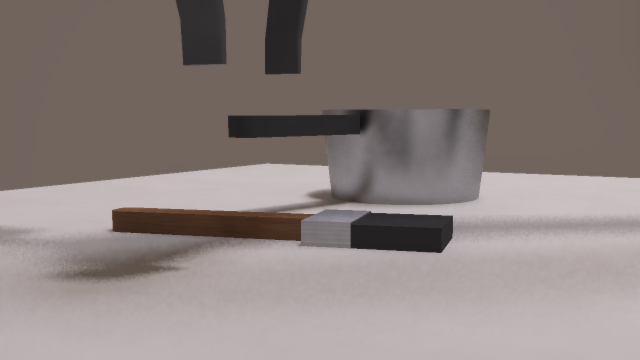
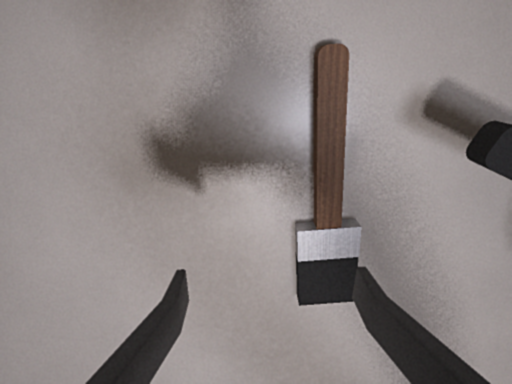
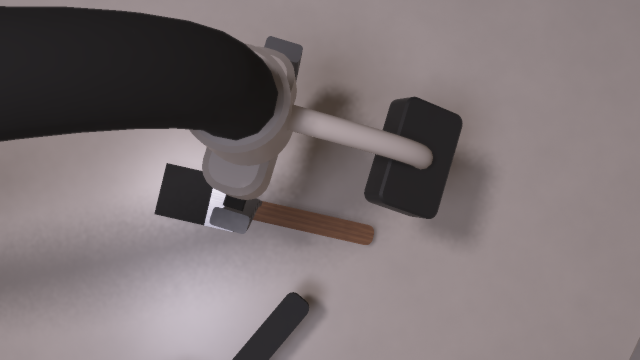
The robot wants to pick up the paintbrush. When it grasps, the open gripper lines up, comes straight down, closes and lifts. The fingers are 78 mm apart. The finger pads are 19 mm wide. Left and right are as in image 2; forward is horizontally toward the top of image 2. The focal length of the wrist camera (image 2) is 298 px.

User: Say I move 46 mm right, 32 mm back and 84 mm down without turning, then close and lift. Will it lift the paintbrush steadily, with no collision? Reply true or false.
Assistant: true
